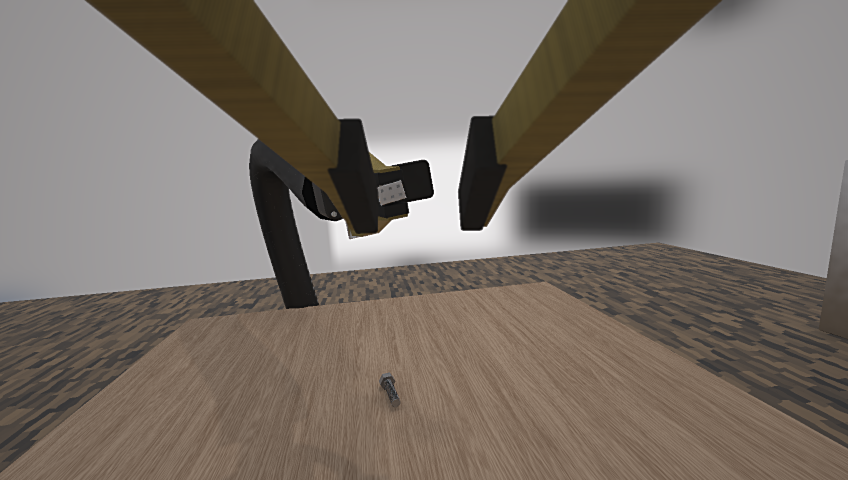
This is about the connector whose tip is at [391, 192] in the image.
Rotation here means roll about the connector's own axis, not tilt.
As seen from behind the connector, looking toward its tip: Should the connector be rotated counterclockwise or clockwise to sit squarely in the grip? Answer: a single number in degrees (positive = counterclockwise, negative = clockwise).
7
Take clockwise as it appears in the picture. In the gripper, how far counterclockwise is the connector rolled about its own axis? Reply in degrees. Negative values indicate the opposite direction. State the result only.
7
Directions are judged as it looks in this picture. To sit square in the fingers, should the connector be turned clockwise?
Yes
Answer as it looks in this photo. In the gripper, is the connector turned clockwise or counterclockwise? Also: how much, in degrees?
Counterclockwise, 7 degrees
